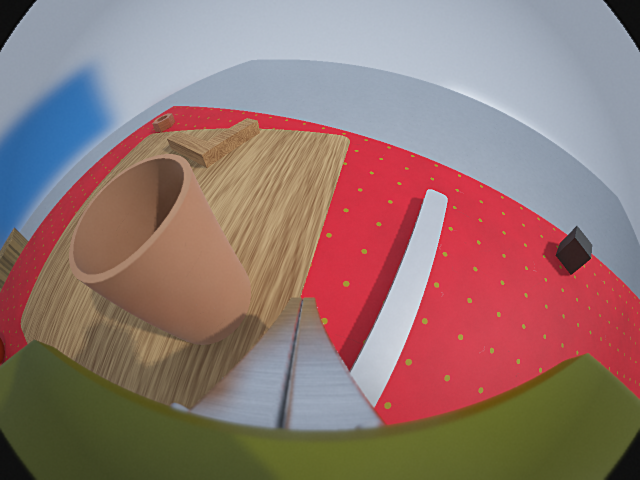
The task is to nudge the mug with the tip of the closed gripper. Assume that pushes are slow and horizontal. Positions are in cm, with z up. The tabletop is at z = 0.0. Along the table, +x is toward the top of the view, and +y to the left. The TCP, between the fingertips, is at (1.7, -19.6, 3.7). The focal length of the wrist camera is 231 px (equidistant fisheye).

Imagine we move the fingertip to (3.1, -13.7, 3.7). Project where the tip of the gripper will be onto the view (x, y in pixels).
(205, 279)

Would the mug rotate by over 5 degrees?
No.

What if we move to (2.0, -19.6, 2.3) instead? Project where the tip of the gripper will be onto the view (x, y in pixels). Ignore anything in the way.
(306, 309)

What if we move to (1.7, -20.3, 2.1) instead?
(318, 316)

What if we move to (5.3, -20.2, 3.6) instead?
(316, 249)

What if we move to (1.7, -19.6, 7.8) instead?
(294, 269)

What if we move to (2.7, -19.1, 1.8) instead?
(298, 300)
